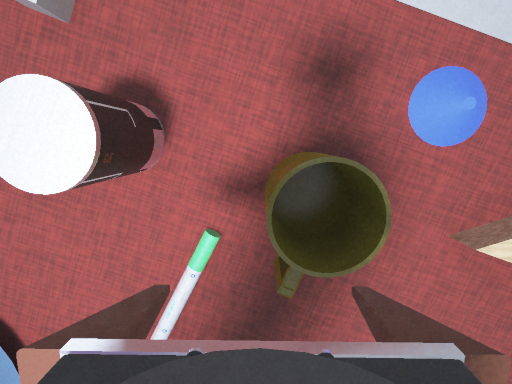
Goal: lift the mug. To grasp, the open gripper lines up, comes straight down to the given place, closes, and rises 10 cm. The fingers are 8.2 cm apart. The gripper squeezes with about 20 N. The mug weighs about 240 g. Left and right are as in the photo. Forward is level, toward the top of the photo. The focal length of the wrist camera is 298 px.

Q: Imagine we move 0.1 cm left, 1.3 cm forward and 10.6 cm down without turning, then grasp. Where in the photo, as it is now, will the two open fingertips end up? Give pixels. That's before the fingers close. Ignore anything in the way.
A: (207, 208) and (310, 209)

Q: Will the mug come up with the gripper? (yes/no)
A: yes
